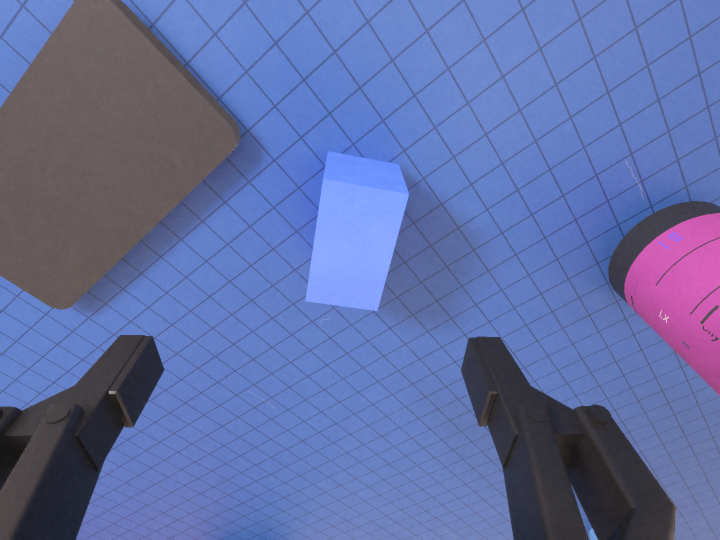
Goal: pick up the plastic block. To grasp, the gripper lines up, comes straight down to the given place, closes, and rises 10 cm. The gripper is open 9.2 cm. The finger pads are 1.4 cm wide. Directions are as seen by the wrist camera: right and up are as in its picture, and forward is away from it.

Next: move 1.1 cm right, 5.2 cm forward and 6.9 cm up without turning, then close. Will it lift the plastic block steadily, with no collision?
Yes.

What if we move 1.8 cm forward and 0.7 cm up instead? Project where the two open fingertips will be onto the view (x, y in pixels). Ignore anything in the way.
[187, 320] and [450, 322]

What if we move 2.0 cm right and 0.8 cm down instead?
[226, 379] and [529, 380]

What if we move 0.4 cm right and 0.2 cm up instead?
[171, 345] and [475, 347]
